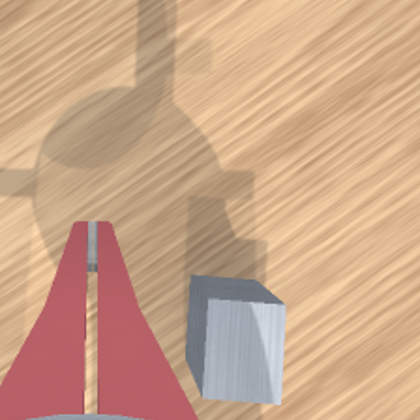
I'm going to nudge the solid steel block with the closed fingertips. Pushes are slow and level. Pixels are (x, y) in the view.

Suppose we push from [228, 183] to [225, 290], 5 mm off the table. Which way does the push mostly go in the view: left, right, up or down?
down

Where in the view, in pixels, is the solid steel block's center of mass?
[231, 333]

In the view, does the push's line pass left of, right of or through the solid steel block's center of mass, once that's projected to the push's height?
Through it

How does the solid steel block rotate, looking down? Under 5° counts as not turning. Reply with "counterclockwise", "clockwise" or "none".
none
